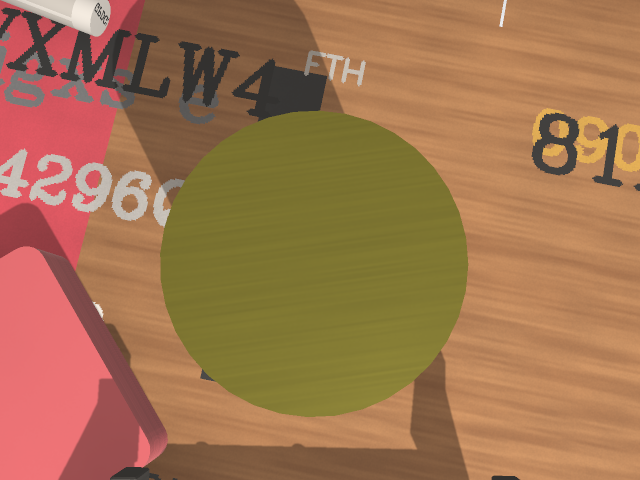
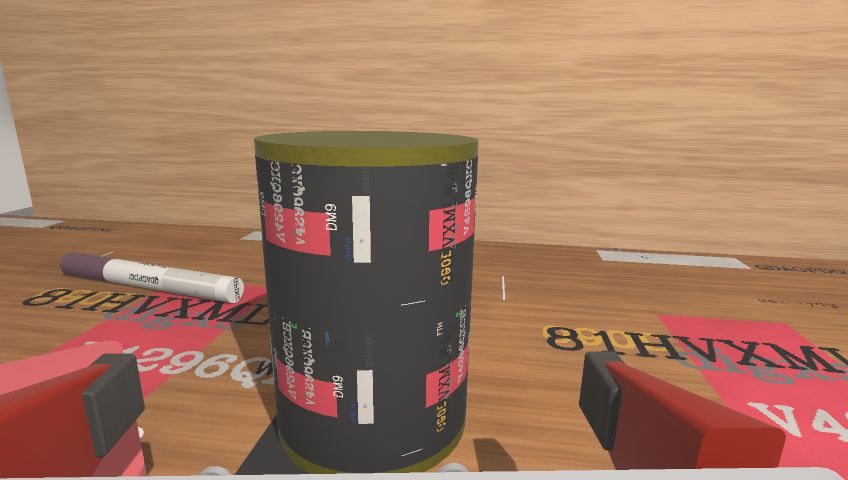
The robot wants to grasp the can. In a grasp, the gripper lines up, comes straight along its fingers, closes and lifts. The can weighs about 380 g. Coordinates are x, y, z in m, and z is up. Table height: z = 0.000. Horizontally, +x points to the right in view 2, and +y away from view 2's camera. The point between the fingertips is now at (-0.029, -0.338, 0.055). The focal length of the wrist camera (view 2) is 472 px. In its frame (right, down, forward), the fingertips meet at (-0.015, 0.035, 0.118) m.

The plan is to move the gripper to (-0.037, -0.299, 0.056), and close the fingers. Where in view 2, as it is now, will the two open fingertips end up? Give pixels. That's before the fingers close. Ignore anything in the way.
(185, 311) and (520, 311)

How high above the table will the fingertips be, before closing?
0.056 m

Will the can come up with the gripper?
No.
